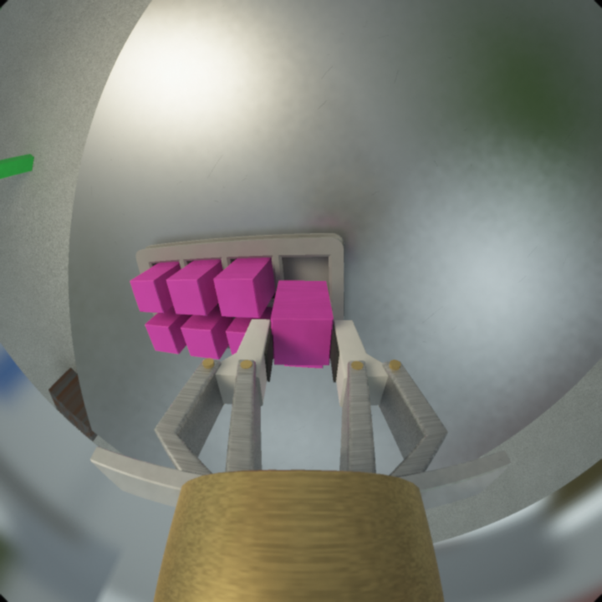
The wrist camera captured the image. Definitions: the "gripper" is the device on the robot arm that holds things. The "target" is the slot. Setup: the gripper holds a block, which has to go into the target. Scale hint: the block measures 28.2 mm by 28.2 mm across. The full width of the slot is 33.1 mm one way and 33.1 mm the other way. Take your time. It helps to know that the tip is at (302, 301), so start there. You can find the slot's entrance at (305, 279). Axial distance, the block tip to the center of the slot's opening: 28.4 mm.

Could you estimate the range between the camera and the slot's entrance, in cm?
18.7 cm
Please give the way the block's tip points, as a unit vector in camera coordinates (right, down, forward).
[0.01, -0.46, 0.89]
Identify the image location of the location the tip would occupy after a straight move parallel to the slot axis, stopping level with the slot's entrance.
(308, 282)
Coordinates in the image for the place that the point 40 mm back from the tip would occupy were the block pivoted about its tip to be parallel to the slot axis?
(288, 339)
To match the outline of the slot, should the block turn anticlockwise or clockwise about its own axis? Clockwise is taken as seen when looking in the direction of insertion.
Anticlockwise
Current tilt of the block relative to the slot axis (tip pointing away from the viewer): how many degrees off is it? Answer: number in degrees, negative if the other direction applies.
+4
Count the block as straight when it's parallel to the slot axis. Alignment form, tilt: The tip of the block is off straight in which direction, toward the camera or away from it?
The tip is off straight by 4° away from the camera.
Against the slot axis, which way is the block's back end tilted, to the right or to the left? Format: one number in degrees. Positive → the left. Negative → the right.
-9
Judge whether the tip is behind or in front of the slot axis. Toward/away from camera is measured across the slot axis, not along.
Behind
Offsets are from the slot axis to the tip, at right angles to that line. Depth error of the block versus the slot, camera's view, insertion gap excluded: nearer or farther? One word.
farther
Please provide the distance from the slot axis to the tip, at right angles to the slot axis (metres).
0.0033 m
